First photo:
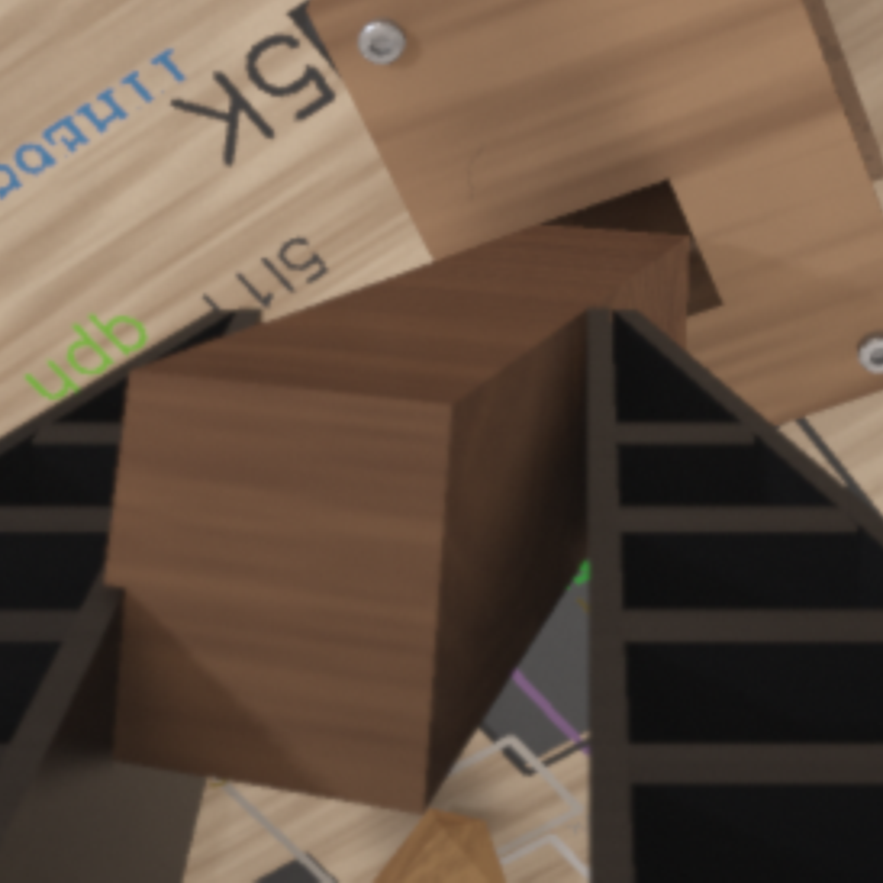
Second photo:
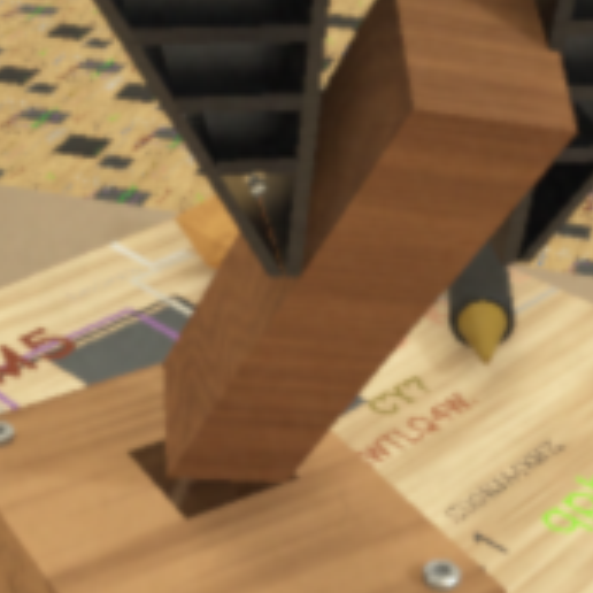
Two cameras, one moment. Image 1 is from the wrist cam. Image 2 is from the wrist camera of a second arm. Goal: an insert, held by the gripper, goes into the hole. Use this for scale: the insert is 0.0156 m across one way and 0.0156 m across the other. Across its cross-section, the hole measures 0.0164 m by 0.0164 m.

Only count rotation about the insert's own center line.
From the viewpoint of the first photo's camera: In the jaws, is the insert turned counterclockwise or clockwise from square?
Clockwise
